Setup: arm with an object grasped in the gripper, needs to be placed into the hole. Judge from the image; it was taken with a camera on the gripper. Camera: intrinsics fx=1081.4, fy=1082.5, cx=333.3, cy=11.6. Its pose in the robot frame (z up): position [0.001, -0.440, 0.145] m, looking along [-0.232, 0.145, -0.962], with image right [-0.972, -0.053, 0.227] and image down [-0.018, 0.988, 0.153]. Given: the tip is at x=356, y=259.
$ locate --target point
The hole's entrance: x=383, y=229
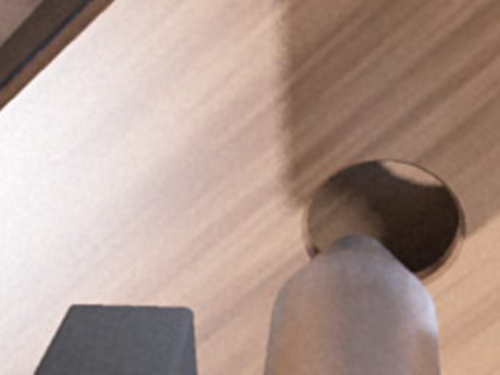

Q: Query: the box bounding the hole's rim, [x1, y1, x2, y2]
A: [306, 164, 460, 291]

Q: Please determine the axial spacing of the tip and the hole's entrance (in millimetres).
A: 2.1 mm

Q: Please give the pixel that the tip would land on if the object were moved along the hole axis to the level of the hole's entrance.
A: x=356, y=246

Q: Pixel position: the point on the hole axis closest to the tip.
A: x=383, y=243

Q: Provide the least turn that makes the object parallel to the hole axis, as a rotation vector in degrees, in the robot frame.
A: [0, 0, 0]

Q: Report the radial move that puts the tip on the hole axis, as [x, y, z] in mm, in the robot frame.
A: [-2.1, -2.0, 1.2]

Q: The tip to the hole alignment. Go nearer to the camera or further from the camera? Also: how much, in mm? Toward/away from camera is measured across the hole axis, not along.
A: nearer, 1.9 mm

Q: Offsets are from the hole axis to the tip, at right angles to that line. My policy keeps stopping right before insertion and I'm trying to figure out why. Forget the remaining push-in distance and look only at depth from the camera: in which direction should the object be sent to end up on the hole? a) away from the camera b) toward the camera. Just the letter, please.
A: b

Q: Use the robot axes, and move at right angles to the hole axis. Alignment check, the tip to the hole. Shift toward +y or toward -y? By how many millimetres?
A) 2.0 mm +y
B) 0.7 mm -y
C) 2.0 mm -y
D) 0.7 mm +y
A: C

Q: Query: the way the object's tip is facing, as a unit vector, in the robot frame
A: [-0.24, -0.28, -0.93]
